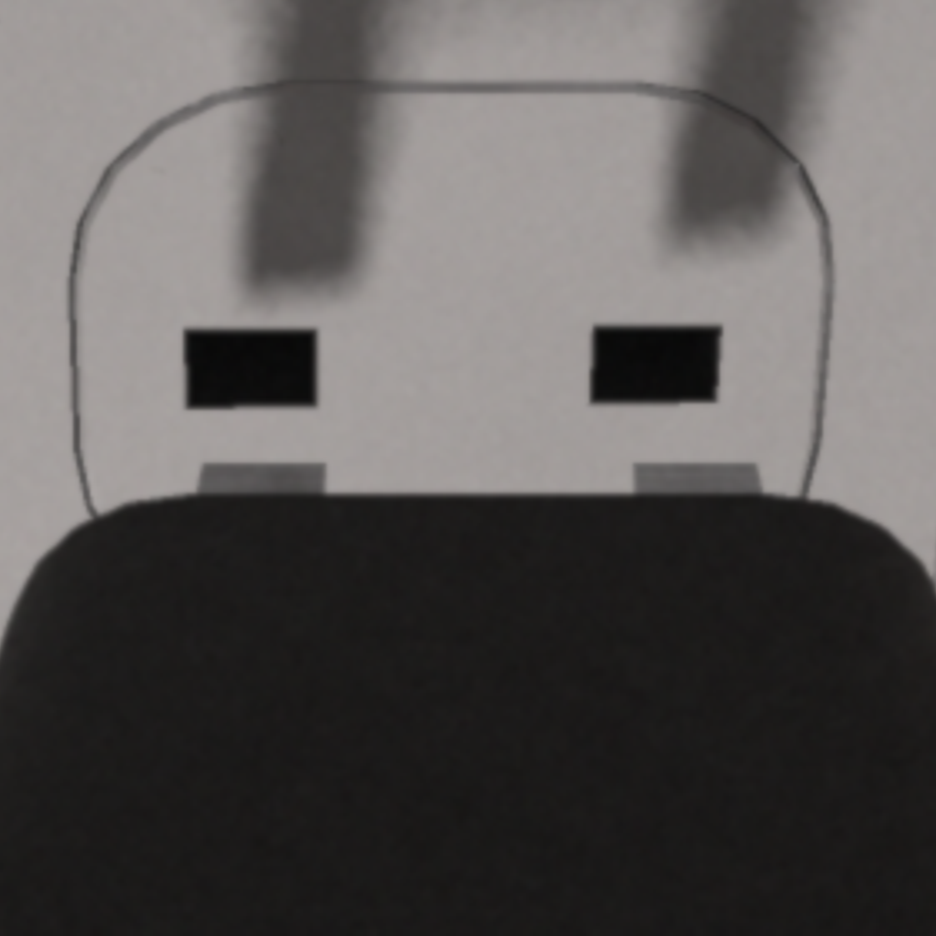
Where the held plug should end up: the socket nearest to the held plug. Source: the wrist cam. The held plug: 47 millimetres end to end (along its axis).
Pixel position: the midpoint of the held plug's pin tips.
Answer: x=479, y=491
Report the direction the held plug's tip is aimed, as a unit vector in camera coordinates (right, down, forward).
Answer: [0.00, -0.32, 0.95]
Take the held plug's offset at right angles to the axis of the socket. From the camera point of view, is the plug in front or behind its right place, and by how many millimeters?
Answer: Behind, 3.5 mm
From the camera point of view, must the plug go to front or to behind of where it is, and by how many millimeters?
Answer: To front, 3.5 mm
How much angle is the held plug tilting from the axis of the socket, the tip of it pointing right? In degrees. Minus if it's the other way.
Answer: 4
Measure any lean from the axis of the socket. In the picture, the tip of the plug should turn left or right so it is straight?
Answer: left
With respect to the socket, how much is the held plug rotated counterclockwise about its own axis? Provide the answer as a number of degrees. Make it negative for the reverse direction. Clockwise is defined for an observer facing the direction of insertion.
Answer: 2
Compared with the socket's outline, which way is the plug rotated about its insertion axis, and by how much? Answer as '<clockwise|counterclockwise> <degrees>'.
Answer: counterclockwise 2
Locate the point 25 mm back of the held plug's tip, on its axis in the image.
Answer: x=479, y=833
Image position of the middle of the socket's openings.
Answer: x=454, y=366
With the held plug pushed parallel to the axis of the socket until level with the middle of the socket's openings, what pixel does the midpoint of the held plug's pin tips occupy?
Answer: x=470, y=422
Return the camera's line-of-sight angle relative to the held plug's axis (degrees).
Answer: 32 degrees
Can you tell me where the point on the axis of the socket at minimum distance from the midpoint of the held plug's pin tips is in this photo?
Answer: x=462, y=433
